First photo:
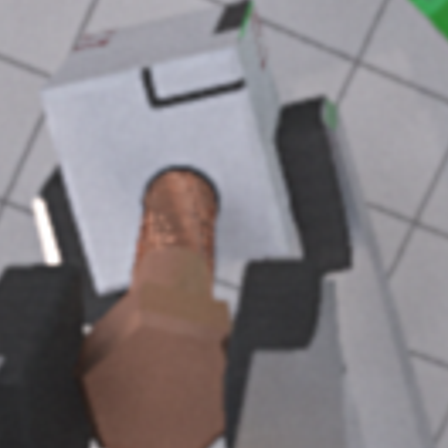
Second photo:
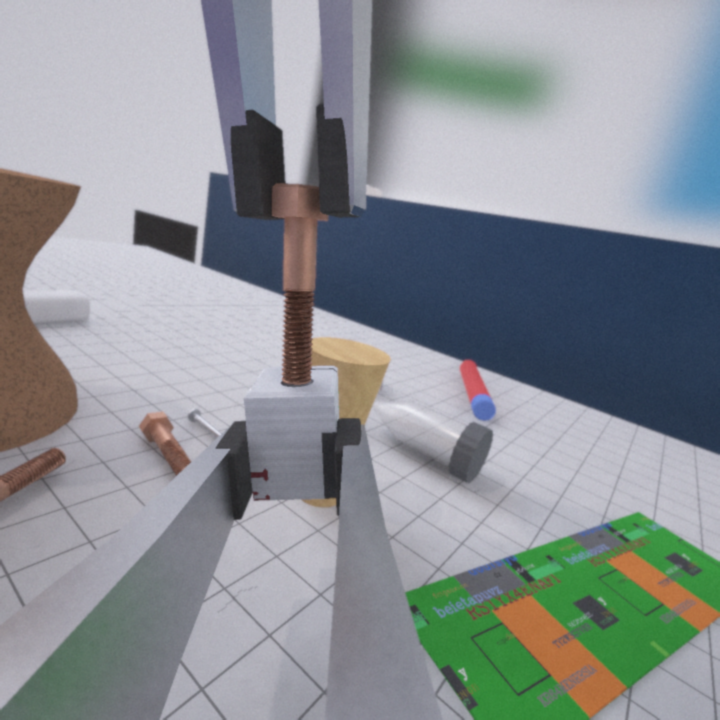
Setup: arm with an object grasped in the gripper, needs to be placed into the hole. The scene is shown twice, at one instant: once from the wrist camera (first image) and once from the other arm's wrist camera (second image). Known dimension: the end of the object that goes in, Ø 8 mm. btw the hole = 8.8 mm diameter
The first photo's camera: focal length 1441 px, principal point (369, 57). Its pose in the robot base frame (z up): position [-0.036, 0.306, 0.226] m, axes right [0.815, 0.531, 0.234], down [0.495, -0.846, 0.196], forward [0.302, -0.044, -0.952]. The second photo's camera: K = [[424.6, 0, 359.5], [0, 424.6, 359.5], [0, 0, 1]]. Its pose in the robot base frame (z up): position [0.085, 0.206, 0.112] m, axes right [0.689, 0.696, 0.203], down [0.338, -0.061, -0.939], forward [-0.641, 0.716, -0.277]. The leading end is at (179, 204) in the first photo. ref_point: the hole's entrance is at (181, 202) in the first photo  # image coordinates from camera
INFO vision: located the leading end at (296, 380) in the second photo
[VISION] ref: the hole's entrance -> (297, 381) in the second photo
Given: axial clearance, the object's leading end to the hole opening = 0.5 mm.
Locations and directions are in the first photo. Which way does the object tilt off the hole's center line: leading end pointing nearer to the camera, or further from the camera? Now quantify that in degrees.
further, 2.2°
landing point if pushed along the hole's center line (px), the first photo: (180, 202)
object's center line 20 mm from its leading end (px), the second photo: (298, 304)
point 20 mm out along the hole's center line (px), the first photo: (157, 269)
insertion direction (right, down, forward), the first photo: [-0.01, -0.23, 0.97]
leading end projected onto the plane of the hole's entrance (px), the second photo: (296, 381)
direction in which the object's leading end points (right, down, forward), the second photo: [-0.07, 0.96, 0.27]
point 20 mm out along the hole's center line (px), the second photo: (292, 306)
